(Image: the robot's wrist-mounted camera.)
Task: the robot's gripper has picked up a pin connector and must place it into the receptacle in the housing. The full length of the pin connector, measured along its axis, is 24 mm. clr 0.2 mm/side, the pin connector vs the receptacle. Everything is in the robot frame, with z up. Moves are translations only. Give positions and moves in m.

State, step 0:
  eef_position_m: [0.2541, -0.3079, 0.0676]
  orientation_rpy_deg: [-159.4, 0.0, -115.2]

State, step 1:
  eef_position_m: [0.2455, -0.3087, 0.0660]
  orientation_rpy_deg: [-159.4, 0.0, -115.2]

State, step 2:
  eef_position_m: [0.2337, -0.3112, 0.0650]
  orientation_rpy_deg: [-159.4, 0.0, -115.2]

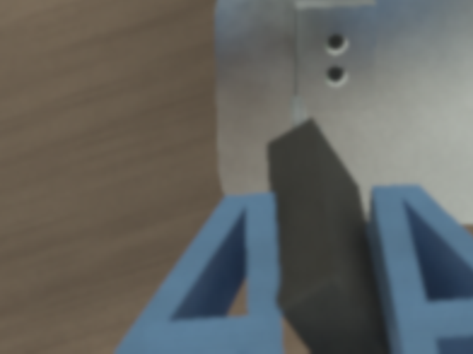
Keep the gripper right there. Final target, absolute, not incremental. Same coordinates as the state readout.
[0.2337, -0.3112, 0.0650]

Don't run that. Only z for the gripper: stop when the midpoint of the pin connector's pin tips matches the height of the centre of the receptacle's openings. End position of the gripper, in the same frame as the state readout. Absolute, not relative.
[0.2337, -0.3112, 0.0597]

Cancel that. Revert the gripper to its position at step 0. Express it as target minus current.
[0.0204, 0.0033, 0.0026]
